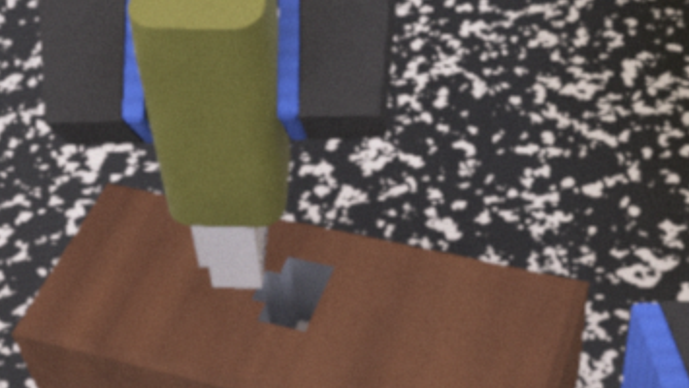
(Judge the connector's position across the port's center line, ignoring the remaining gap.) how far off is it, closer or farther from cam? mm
farther, 1 mm
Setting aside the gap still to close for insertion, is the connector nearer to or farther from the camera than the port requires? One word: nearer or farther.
farther
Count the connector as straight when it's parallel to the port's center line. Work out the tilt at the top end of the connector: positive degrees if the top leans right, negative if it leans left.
+2°
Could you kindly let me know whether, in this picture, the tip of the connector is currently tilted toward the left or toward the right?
The tip is tilted toward the left.
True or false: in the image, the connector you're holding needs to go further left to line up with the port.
False
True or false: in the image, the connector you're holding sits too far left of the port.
True
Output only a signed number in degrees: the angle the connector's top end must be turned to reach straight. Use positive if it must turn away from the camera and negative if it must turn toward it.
6
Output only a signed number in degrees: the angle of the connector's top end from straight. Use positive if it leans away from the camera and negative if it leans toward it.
-6
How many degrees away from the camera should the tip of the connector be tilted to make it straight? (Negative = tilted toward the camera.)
-6°
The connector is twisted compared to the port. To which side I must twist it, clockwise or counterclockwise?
Clockwise
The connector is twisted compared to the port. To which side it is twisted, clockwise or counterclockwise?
Counterclockwise
